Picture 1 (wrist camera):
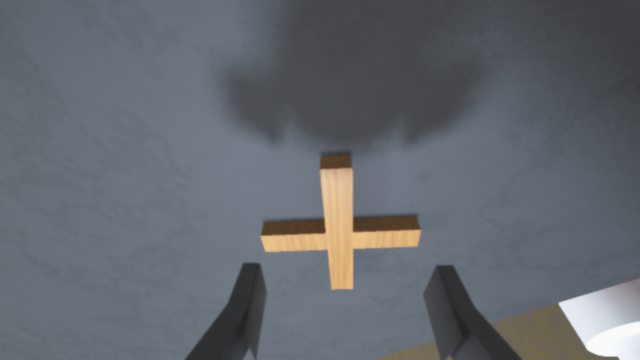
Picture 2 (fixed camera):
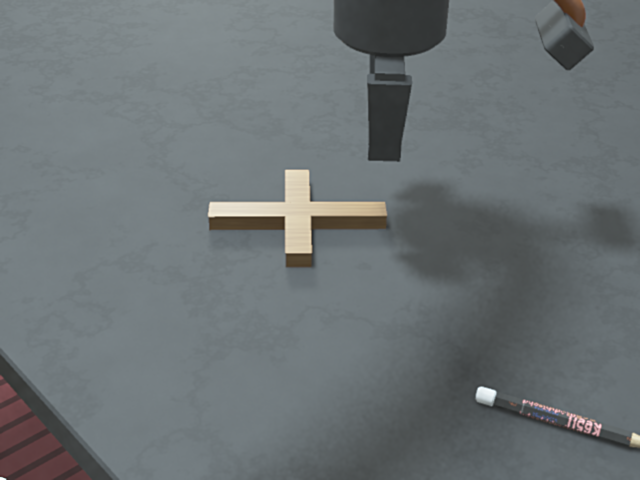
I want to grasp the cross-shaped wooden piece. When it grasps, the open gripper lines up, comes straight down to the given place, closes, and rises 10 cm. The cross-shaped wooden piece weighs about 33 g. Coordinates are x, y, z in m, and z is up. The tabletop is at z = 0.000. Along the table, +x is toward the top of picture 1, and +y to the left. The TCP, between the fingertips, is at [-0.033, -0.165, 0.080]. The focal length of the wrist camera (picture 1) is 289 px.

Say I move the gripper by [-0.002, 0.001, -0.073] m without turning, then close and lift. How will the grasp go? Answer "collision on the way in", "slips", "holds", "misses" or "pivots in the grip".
holds

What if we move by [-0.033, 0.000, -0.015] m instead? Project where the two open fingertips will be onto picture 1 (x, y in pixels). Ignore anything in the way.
[276, 286] and [406, 288]

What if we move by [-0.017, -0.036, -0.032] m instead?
[345, 242] and [473, 244]

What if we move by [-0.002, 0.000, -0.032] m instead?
[274, 222] and [410, 224]

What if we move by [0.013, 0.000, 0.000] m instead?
[260, 260] and [436, 262]

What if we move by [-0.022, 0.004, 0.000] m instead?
[262, 303] and [409, 305]
